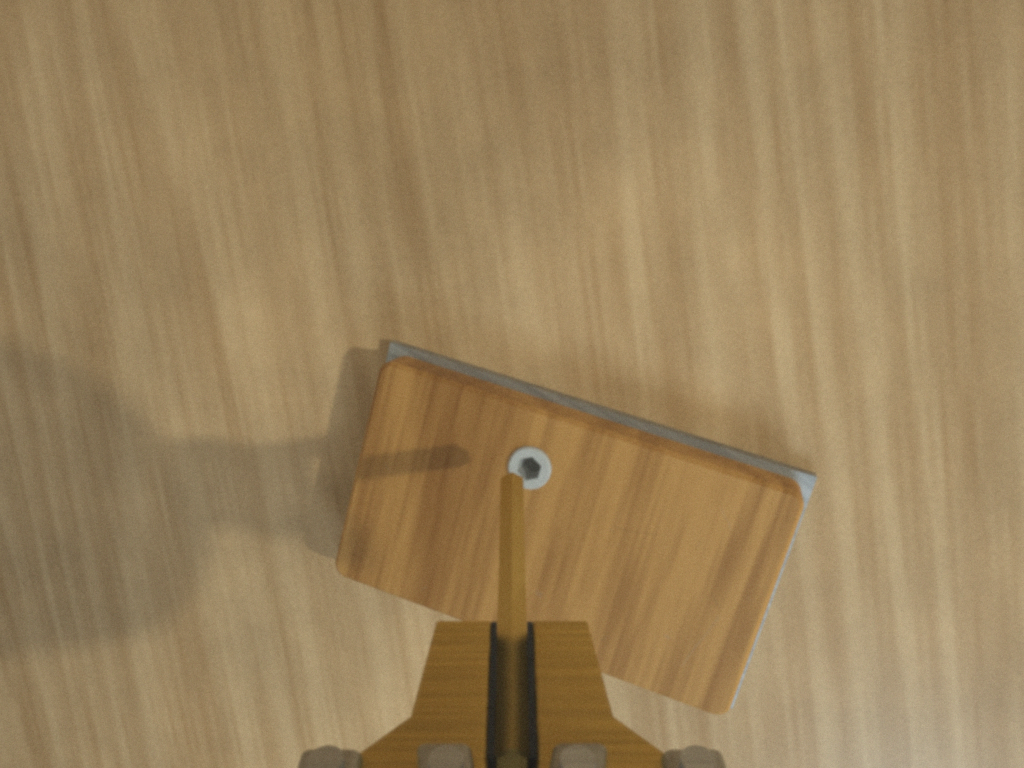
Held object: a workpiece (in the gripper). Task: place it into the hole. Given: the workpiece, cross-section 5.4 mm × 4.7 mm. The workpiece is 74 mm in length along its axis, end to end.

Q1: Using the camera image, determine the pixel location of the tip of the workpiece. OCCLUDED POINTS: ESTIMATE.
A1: (512, 482)
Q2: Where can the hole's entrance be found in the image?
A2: (528, 468)
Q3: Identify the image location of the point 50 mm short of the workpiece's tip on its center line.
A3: (512, 642)
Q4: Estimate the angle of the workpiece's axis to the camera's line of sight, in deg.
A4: 30°
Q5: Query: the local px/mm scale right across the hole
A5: 4.4
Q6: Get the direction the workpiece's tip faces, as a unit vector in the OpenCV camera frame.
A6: [0.00, -0.41, 0.91]
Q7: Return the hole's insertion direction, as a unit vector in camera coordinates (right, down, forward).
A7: [0.24, -0.18, 0.95]
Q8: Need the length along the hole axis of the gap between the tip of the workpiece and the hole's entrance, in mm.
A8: 13.0 mm
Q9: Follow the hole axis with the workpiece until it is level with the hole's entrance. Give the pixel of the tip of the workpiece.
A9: (525, 465)
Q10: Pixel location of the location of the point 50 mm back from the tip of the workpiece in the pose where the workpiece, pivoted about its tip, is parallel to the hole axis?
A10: (435, 574)
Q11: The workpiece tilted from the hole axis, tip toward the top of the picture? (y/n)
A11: Yes
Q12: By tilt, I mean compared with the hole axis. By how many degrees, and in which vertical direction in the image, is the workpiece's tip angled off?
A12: 13° up
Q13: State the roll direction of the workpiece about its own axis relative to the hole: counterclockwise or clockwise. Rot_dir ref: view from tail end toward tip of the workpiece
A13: Counterclockwise
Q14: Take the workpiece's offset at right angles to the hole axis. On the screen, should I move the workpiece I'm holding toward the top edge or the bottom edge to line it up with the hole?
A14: bottom
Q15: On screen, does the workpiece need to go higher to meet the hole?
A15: No
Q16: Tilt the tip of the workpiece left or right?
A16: Right
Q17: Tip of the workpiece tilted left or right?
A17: Left
